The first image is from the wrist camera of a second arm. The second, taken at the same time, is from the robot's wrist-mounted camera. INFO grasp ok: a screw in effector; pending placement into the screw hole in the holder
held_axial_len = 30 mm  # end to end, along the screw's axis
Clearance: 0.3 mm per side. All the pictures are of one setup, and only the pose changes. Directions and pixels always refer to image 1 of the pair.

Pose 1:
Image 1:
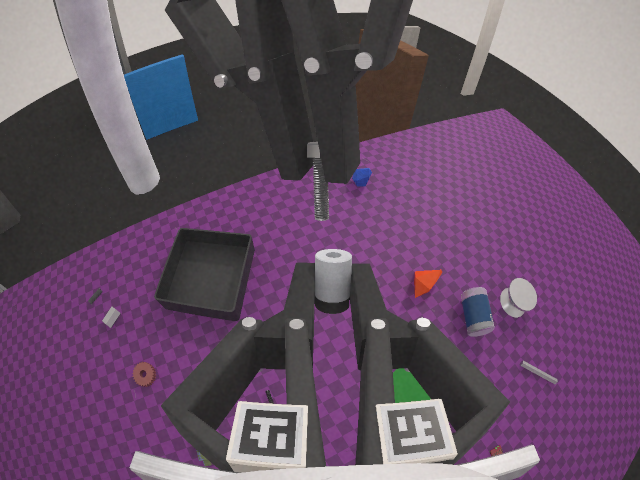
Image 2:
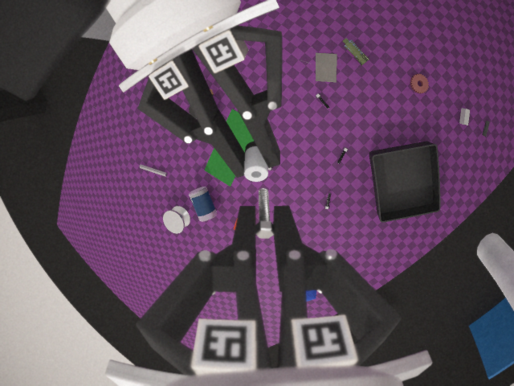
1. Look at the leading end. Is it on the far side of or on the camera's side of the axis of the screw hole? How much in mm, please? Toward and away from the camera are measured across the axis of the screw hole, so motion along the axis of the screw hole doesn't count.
Camera's side, 1 mm
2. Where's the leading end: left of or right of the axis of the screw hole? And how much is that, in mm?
Left, 5 mm
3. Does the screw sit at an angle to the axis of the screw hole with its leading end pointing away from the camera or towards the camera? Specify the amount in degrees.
Away, 5 degrees
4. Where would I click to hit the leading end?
[321, 218]
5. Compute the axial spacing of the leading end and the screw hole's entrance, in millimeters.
16 mm

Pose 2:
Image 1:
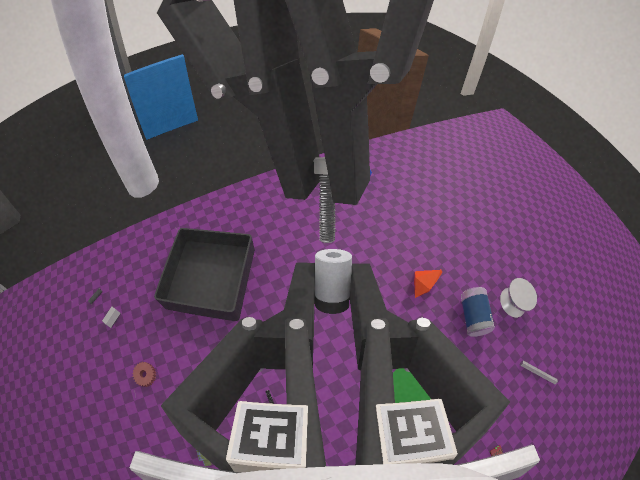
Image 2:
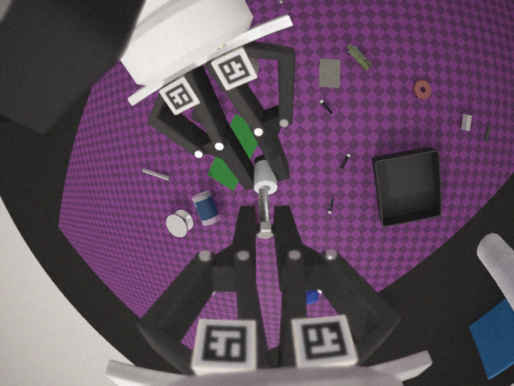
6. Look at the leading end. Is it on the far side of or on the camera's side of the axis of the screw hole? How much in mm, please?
Camera's side, 12 mm
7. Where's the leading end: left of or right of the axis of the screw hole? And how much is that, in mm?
Left, 3 mm
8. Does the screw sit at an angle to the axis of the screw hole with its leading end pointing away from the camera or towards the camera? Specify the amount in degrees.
Away, 1 degree
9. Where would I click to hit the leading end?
[327, 240]
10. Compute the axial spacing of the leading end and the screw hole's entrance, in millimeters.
10 mm
